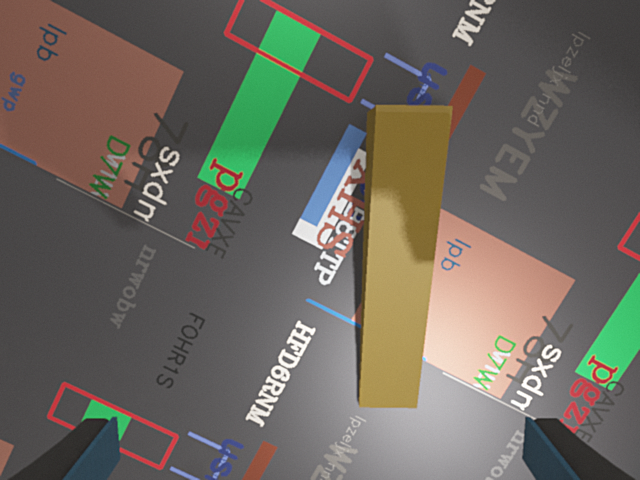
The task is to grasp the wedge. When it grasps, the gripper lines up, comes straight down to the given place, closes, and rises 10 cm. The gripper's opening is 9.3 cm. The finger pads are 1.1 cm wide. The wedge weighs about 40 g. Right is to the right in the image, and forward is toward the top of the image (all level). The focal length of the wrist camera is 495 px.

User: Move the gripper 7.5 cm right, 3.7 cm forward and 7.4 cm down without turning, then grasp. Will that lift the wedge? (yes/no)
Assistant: no
